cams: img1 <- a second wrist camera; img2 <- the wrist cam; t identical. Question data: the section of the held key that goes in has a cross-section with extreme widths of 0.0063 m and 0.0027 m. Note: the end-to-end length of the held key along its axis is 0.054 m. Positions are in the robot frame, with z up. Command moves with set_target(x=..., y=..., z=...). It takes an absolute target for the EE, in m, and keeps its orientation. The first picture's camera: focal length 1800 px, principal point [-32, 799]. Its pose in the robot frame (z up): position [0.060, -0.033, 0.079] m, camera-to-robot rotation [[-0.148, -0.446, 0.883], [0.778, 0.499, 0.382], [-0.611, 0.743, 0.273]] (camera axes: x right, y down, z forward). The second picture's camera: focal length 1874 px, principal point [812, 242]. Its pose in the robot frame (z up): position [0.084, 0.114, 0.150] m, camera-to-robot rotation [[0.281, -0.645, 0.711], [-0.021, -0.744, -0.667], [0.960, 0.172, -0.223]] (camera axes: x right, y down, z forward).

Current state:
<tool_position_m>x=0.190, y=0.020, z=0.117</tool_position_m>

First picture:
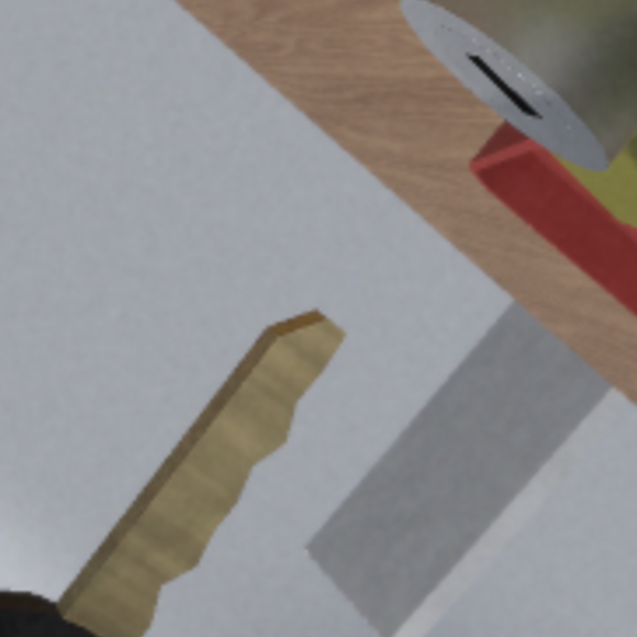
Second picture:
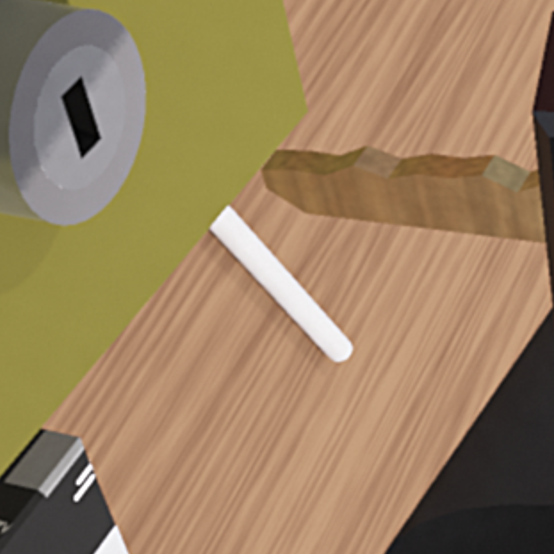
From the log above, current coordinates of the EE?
x=0.190, y=0.020, z=0.117
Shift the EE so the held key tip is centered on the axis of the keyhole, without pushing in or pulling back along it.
set_target(x=0.192, y=0.020, z=0.117)
